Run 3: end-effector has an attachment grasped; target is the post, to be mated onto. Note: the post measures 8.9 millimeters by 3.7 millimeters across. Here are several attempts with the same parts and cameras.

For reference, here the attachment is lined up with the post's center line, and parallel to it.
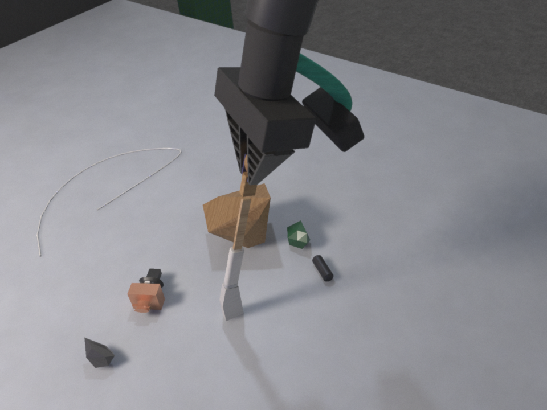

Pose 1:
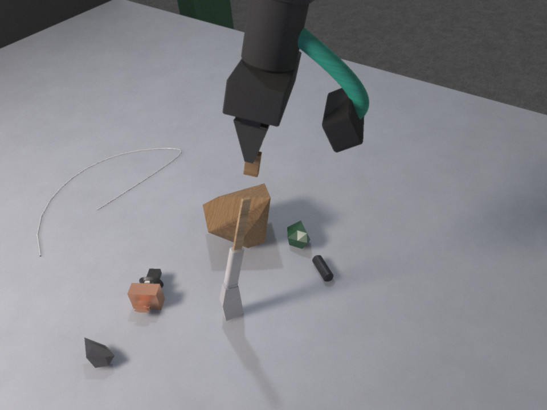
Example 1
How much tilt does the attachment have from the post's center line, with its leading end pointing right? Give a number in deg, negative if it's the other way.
2
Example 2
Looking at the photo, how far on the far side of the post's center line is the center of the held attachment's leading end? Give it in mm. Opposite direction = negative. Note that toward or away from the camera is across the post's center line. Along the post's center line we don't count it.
0.0
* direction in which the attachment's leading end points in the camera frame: [-0.14, 0.80, 0.59]

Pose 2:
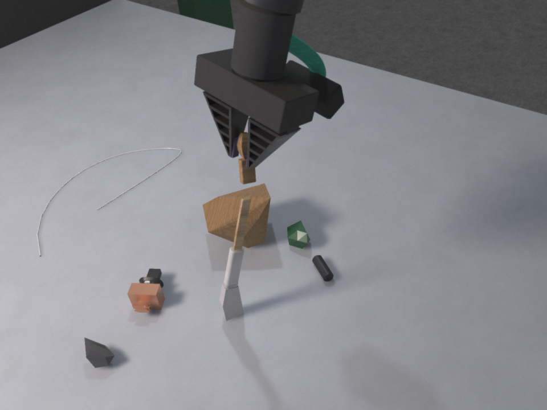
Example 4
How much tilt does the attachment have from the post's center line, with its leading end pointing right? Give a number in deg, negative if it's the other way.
14
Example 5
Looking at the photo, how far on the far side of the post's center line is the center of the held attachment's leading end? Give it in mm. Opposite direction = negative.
1.8
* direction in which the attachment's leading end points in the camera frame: [0.05, 0.93, 0.35]

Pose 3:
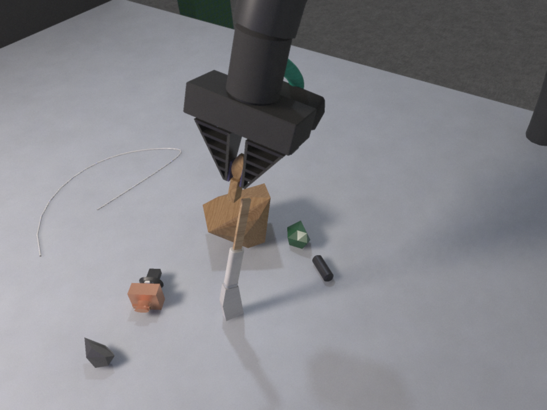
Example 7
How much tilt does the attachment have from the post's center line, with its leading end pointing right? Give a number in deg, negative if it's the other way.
-1
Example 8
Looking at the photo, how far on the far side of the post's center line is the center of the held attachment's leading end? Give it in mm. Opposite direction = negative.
-6.1
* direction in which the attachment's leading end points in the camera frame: [-0.20, 0.83, 0.52]

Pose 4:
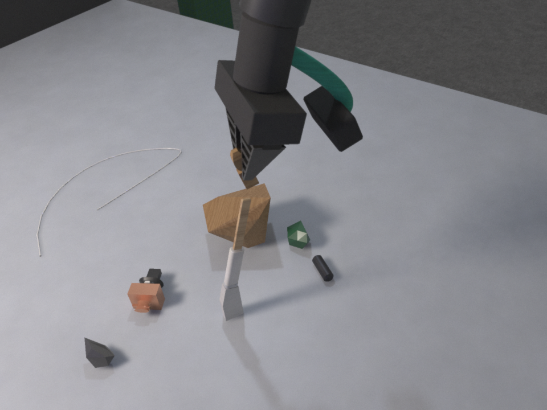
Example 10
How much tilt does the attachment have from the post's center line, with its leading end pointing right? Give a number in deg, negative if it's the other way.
26
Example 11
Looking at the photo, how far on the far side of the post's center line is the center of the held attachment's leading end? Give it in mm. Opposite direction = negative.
3.7
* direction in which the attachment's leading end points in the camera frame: [0.29, 0.60, 0.75]

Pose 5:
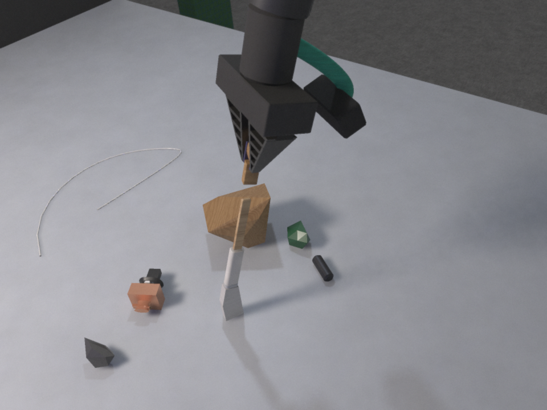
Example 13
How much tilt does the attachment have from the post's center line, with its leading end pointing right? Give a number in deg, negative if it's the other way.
0
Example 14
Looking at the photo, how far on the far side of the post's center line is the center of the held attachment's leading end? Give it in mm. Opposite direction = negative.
4.9
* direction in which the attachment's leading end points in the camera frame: [-0.17, 0.81, 0.56]
